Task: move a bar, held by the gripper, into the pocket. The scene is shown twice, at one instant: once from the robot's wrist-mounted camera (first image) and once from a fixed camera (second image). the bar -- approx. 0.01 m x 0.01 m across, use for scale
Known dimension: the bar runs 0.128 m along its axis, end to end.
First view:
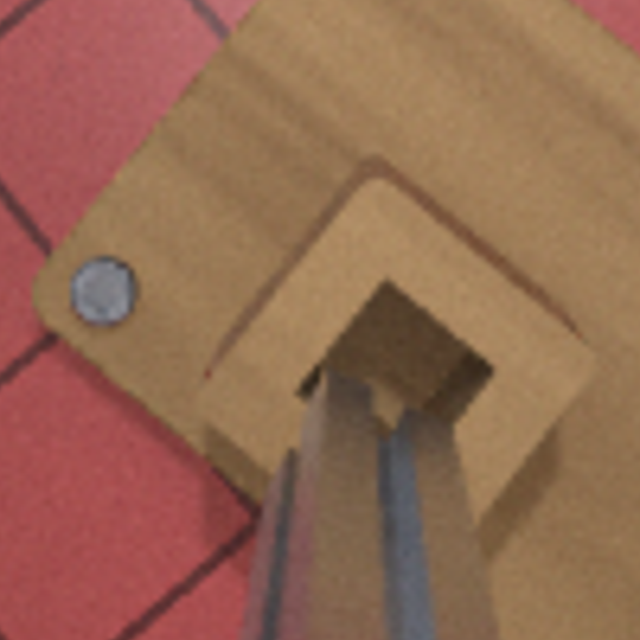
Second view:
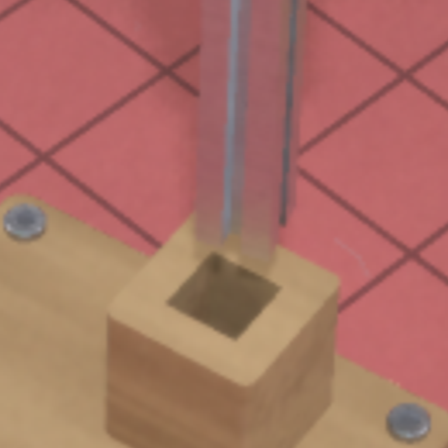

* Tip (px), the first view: (359, 461)
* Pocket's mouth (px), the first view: (396, 381)
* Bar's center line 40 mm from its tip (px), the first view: (360, 609)
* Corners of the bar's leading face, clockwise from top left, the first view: (326, 364), (452, 427), (391, 559), (264, 495)
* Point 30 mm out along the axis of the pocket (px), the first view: (404, 460)
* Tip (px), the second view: (245, 223)
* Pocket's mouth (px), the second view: (224, 295)
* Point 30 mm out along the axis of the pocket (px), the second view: (230, 135)
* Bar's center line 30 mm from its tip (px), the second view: (252, 59)
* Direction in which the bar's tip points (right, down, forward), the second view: [-0.06, 0.70, 0.71]
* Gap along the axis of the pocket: 9 mm
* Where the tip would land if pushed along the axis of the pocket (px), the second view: (242, 270)
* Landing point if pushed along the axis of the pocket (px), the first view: (358, 437)

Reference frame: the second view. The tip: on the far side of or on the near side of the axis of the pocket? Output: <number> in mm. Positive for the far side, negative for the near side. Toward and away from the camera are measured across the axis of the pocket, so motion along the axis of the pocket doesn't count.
4

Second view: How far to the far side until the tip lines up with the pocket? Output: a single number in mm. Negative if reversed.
-4

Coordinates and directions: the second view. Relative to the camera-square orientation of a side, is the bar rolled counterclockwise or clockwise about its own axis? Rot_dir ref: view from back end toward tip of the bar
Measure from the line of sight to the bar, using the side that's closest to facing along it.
Clockwise

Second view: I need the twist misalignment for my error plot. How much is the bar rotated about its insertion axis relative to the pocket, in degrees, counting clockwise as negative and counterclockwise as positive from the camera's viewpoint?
13°

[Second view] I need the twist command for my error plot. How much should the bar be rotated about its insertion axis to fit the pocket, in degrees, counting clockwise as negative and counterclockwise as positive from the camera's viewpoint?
-13°

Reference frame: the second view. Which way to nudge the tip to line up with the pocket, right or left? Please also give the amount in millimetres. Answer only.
Left, 2 mm

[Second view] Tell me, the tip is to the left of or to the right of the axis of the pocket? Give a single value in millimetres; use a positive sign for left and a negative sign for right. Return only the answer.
-2

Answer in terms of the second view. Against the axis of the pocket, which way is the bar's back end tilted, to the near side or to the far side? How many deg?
0°

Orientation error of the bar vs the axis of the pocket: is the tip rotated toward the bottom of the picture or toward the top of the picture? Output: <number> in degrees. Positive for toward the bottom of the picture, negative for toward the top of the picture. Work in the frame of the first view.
0

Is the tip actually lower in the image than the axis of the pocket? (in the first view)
Yes

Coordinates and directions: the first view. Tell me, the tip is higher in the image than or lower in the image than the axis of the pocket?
Lower
